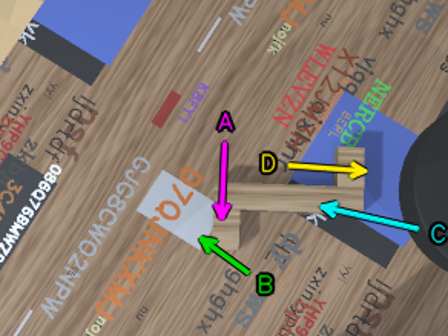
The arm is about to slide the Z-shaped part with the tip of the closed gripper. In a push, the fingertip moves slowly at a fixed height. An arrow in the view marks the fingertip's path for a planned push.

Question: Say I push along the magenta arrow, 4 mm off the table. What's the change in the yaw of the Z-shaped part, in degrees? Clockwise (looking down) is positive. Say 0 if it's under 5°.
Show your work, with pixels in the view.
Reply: The push goes from [224, 143] to [221, 217].
In the view, it goes mostly down.
The center of mass is at [288, 199].
The push's line passes left of the center of mass.
Pushing down, left of the center of mass, turns it counterclockwise.
Answer: -25
